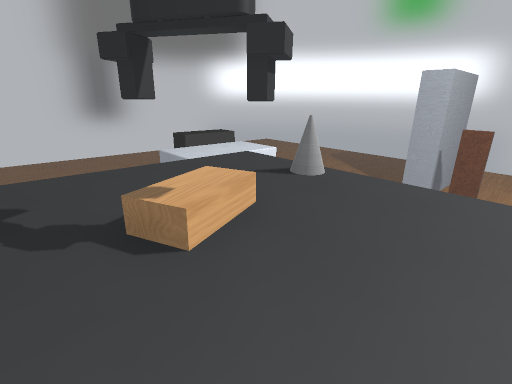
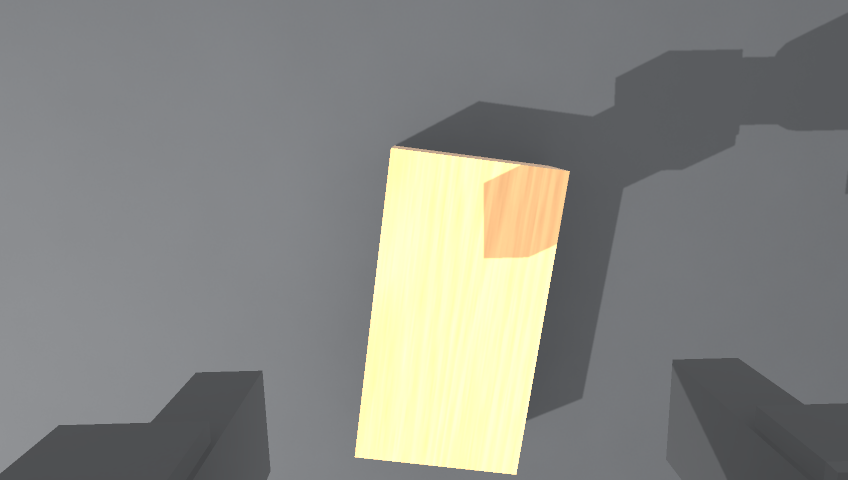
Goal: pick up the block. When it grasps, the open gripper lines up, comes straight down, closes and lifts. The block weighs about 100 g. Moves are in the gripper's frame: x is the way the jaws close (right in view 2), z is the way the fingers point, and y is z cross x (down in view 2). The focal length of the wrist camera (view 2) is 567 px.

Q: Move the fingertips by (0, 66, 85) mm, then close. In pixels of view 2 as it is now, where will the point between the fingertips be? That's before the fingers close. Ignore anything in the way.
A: (448, 463)

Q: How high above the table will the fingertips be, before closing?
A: 8 mm

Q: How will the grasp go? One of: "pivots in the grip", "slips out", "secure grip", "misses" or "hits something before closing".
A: slips out
